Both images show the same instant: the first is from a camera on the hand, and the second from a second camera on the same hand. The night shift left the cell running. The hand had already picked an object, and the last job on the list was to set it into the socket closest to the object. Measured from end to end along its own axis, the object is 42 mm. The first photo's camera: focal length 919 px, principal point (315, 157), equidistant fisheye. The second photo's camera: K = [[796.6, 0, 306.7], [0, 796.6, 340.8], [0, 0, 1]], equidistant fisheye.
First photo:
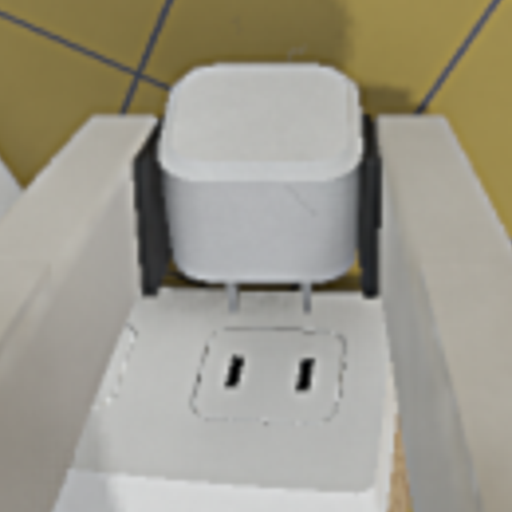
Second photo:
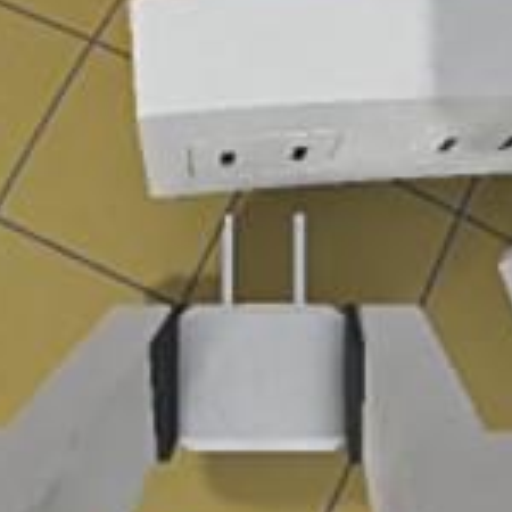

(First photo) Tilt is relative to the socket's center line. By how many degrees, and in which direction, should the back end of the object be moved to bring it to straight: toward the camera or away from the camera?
3°, away from the camera
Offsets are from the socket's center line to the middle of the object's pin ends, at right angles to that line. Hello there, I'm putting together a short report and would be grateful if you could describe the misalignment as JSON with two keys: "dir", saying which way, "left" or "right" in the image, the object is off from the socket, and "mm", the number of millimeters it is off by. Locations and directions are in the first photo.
{"dir": "right", "mm": 3.2}
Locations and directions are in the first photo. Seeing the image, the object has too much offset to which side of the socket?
The right
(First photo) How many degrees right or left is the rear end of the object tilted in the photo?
6° right.
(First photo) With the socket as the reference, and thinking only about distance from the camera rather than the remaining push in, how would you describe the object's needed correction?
Closer to the camera
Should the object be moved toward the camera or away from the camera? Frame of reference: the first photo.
toward the camera
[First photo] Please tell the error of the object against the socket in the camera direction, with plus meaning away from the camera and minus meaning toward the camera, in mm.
+8.7 mm
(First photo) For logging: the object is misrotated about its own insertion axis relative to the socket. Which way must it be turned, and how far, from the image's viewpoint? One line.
clockwise 8 degrees
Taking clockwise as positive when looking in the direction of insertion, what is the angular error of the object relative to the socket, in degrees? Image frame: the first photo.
-8°
